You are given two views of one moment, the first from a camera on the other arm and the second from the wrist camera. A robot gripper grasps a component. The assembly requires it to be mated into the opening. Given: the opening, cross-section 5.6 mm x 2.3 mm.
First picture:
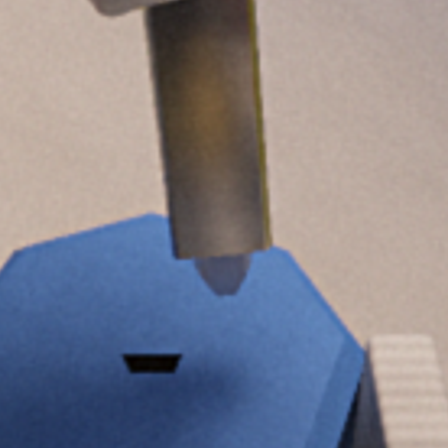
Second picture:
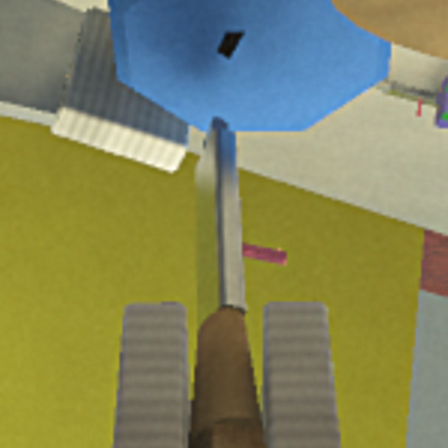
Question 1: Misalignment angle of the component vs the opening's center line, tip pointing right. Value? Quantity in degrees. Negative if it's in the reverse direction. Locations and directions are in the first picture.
6

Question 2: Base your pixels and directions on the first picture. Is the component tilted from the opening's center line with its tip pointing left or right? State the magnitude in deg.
right, 6 deg

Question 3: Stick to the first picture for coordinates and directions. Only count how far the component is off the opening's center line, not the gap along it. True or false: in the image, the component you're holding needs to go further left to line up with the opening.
True

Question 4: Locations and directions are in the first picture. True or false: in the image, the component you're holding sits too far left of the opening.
False
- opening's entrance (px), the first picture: [152, 364]
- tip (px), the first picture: [226, 292]
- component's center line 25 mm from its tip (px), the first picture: [201, 44]
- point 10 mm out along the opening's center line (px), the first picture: [152, 278]
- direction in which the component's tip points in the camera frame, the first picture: [0.10, 0.86, 0.49]
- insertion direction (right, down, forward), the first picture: [0.00, 0.87, 0.49]
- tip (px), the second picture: [214, 122]
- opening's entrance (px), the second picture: [229, 43]
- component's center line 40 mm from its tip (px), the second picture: [223, 406]
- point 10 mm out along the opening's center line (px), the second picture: [229, 101]
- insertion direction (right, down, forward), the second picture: [0.01, -0.67, 0.74]
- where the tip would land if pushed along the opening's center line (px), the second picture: [214, 75]
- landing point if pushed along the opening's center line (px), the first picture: [223, 360]

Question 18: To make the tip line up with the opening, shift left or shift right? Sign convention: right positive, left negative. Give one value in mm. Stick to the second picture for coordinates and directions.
1.9

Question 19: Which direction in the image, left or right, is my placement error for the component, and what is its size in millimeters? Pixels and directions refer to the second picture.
Left, 1.9 mm
